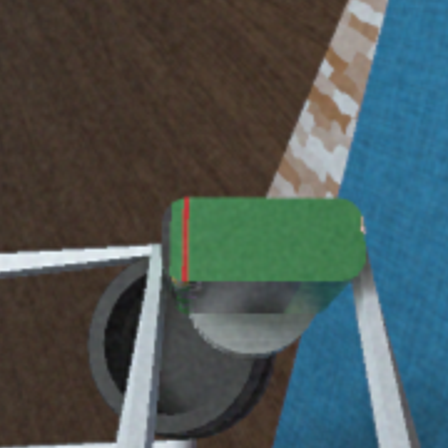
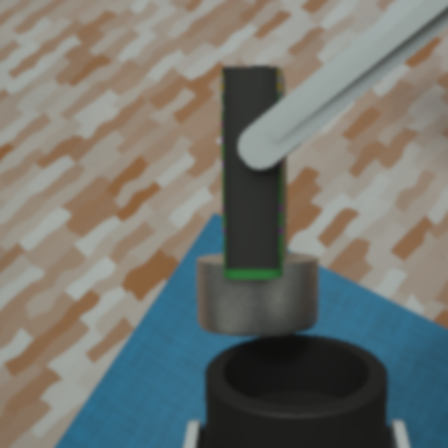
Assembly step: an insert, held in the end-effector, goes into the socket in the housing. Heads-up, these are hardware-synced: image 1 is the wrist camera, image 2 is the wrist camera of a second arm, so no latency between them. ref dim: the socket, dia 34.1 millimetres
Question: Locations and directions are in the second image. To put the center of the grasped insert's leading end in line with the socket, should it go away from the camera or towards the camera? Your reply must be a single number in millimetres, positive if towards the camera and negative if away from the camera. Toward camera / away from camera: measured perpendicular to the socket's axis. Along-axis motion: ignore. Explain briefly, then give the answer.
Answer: The second image: leading end at (258,324), socket at (296,369)
The first image: leading end at (249,290), socket at (171,338)
Let g be the gap along the axis, d the offset away from the second image's camera, and s the offset to the right in the second image
s ≈ -9.2 mm
In the second image it looks 11.4 mm out along the axis: 0.9 g + 0.44 d + 0.01 s = 11.4
In the first image it looks -14.6 mm out along the axis: 0.25 g - 0.91 d - 0.34 s = -14.6
Solving: g = 2.9 mm, d = 20.3 mm
Answer: 20.3
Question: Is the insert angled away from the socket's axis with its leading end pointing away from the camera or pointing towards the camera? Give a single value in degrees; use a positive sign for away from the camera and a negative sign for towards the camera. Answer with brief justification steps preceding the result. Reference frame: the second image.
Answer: If it were straight, the insert would be seen about 68° from end-on
It's seen about 79° from end-on
Its tail end leans 79 - 68 = 11° away from the camera, so its leading end points towards the camera
Answer: -11
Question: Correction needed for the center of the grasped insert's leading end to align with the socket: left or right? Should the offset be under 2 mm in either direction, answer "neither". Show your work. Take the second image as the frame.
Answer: Leading end at (258,324), socket at (296,369)
Gap along the axis ≈ 3.0 mm
Pushed straight in, it lands at (258,335)
Its miss has a component of 37.4 px left
Scale that way ≈ 4.06 px/mm
Offset = 37.4 / 4.06 = 9.2 mm
Answer: Right
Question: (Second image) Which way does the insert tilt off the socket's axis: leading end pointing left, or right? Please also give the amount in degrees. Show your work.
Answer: Leading end at (258,324)
50 mm back along its center line: (256,130)
If it were straight, that would be at (256,131)
The difference has a component of 1.3 px left
At about 4.03 px/mm, that's 1.3 / 4.03 = 0.3 mm
Its tail end leans asin(0.3 / 50) = 0° that way
Answer: 0 degrees
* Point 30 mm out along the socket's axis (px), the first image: (138,327)
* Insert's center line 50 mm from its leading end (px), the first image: (259,252)
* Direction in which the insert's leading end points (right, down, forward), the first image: [-0.04, 0.42, 0.91]
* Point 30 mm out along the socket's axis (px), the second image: (296,245)
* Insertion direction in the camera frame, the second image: [0.00, 0.97, 0.25]
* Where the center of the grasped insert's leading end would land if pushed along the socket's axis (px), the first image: (251,292)
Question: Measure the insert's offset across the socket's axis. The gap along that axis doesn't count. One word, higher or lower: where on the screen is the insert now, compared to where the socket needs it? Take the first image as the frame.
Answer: higher
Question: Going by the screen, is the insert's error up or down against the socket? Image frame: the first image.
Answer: The error is up on the screen.
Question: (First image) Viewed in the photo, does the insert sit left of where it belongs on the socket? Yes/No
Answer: No
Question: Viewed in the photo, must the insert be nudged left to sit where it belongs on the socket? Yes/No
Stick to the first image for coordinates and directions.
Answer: Yes
